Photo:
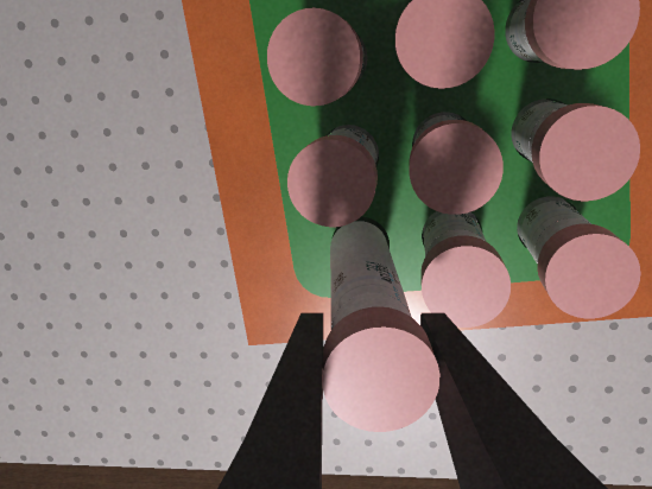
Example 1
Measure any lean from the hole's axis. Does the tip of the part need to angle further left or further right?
Further right
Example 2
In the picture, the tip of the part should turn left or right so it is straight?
right
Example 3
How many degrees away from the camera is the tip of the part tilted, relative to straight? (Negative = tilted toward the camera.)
2°
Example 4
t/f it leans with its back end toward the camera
true
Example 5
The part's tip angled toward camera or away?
away
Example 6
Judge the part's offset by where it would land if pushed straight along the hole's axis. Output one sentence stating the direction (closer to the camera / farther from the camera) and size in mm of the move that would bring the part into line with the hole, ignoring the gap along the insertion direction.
Move it 1.4 mm farther from the camera.
